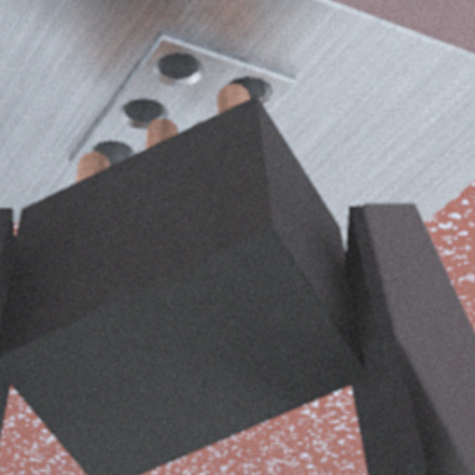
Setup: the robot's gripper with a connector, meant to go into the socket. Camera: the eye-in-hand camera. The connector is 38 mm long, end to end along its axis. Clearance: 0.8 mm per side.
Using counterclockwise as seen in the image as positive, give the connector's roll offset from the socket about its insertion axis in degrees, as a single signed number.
-33

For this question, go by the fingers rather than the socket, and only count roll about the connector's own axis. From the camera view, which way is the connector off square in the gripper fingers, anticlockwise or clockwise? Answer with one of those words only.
anticlockwise

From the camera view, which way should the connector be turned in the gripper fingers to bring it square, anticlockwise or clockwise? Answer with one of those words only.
clockwise

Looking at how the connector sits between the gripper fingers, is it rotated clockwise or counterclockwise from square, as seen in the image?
Counterclockwise

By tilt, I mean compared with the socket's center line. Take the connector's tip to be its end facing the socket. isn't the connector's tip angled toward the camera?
no

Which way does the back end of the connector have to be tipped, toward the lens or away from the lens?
Away from the lens

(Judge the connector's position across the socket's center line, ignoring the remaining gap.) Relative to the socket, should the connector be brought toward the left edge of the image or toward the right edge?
It should be brought toward the left edge.

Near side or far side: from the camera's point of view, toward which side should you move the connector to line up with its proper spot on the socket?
Far side
